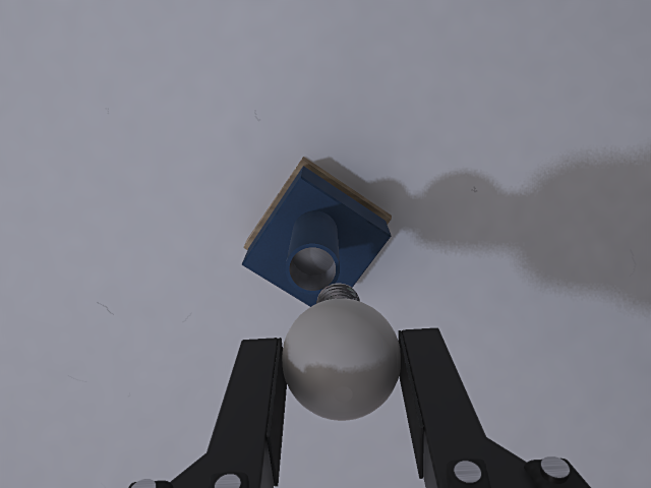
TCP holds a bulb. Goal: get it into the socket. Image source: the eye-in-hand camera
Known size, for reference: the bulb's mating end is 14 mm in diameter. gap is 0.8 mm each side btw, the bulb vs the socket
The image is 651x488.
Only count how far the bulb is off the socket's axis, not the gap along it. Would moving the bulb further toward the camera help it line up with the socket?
Yes
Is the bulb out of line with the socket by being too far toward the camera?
No
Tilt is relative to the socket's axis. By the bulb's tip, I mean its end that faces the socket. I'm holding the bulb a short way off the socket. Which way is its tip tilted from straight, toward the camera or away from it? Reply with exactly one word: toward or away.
toward
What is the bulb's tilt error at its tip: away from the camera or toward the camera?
The tip is off by 2° toward the camera.
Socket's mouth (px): [312, 269]
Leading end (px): [338, 301]
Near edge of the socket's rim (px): [312, 247]
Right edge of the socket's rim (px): [335, 269]
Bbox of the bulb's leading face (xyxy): [316, 282, 359, 320]
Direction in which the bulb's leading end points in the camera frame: [0.00, -0.35, 0.94]
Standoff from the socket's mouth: 11.8 mm
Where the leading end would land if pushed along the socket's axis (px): [337, 287]
